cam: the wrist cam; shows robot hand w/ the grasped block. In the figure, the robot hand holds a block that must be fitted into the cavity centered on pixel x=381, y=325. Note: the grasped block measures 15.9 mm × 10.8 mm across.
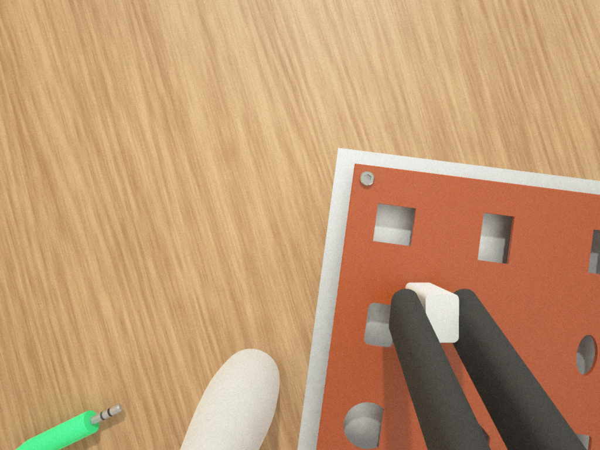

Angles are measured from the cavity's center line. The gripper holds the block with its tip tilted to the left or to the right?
The tip is tilted to the left.
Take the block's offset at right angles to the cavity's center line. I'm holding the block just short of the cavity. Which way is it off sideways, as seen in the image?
Right.
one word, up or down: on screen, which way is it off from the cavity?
up
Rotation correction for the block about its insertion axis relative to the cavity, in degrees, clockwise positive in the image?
+7.7
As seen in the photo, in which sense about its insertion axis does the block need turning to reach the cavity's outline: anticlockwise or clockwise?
clockwise
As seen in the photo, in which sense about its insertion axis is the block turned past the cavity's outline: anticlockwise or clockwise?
anticlockwise
